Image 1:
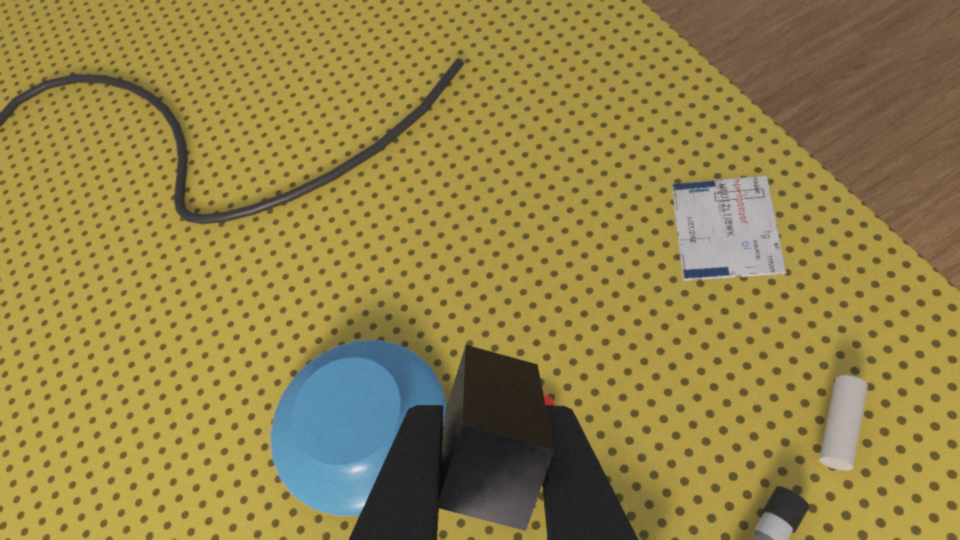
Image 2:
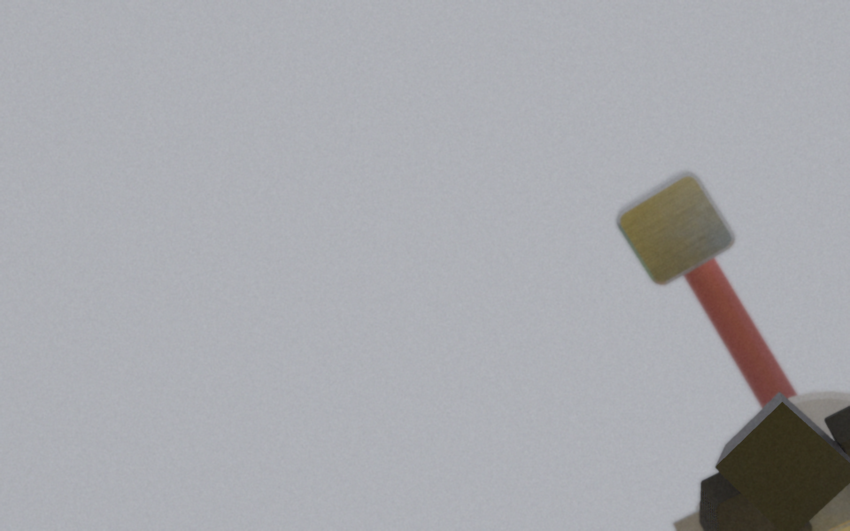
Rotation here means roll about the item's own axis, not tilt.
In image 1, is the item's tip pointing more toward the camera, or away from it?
Away
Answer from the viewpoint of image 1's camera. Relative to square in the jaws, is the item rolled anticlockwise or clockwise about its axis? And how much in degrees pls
16° clockwise
